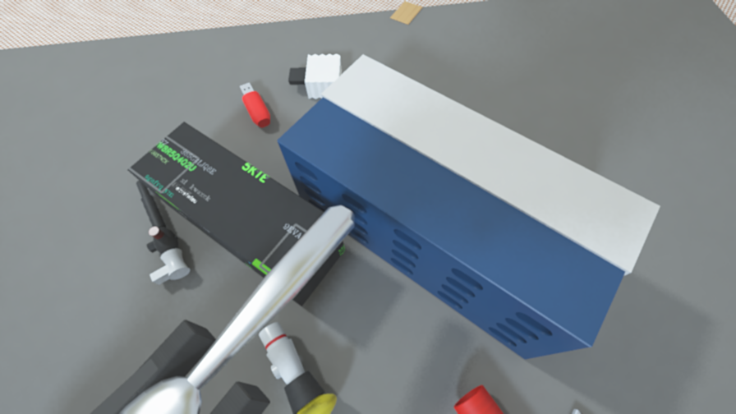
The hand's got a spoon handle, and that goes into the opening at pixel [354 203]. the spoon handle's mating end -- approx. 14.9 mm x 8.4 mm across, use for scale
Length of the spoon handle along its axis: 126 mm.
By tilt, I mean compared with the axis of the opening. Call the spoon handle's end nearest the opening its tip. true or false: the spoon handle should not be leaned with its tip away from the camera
true
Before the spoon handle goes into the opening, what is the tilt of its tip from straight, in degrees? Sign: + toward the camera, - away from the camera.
-5.7°
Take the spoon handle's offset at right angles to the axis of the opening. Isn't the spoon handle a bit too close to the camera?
Yes
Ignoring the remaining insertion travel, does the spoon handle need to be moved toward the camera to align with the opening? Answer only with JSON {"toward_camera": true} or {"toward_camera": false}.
{"toward_camera": false}
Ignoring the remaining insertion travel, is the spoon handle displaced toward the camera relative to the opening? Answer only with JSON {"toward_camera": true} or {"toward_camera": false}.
{"toward_camera": true}
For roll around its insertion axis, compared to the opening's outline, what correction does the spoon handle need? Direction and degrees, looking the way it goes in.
Clockwise 8.7°
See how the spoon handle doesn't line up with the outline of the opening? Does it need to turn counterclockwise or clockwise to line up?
clockwise
